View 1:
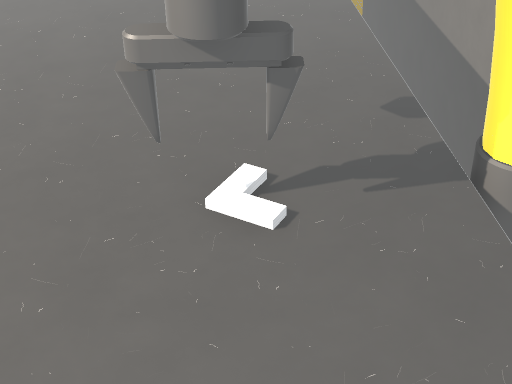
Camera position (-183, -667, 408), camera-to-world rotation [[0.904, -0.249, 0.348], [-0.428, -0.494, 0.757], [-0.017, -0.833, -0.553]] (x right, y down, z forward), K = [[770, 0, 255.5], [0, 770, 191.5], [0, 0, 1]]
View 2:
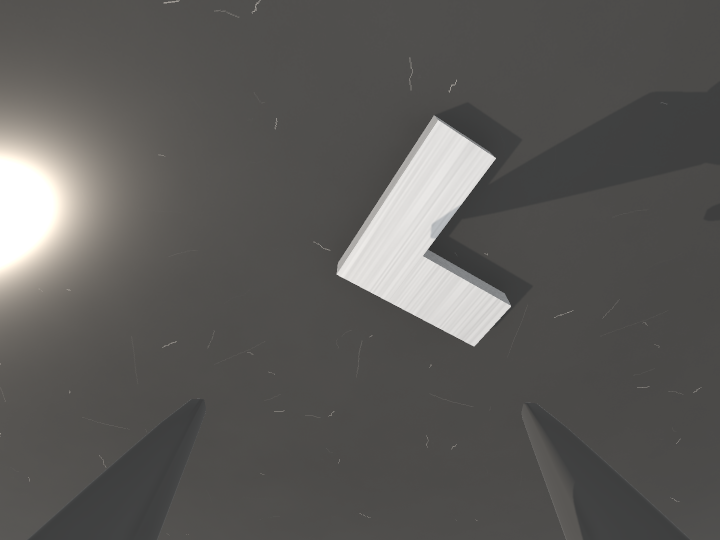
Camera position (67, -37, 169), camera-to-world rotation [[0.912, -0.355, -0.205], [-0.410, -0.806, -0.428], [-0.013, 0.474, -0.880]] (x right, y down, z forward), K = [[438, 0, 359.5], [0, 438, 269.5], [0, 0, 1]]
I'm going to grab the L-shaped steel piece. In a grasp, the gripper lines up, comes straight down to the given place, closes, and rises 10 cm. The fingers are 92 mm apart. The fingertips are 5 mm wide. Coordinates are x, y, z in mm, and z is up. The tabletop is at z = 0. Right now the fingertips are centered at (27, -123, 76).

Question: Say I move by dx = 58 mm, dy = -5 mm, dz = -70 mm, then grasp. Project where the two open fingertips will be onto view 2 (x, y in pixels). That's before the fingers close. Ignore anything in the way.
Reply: (386, 244) and (612, 246)

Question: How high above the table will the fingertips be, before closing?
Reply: 7 mm

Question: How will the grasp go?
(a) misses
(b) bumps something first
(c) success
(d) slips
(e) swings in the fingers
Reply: b
